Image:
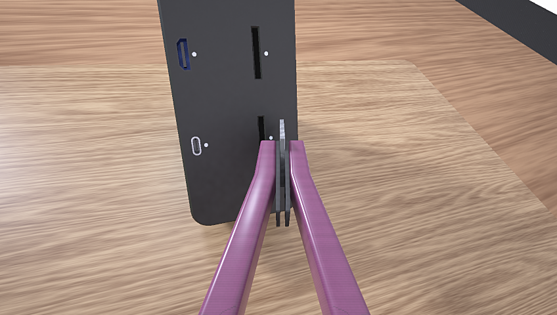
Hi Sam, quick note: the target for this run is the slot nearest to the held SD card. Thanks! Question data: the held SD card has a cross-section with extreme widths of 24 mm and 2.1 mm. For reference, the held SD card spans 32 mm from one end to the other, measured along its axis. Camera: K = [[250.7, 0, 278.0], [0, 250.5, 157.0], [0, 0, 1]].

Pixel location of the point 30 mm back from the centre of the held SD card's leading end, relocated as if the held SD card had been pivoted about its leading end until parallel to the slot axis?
x=302, y=152

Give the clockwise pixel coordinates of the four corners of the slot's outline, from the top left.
x=258, y=117, x=263, y=116, x=266, y=159, x=261, y=159

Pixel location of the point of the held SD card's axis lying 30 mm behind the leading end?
x=282, y=162

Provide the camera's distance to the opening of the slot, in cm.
14.5 cm

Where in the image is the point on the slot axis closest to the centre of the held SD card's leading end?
x=265, y=140

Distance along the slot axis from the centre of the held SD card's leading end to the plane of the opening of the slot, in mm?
6.8 mm

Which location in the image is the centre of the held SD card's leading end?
x=281, y=140

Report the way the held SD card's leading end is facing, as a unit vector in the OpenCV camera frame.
[0.00, -0.40, 0.92]

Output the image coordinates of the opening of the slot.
x=262, y=138

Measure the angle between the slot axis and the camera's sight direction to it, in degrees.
18°

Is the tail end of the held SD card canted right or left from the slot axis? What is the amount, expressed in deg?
left, 18°

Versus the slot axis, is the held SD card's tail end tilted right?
no

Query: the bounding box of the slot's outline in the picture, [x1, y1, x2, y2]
[258, 116, 266, 159]

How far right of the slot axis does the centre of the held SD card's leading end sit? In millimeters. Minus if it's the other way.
9.4

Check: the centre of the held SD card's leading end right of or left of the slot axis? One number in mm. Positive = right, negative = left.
9.4

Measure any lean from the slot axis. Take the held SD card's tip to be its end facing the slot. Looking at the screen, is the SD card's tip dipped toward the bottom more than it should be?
No

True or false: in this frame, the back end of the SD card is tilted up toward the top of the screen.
False

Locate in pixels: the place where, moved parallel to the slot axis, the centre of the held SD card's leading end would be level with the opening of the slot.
x=277, y=137
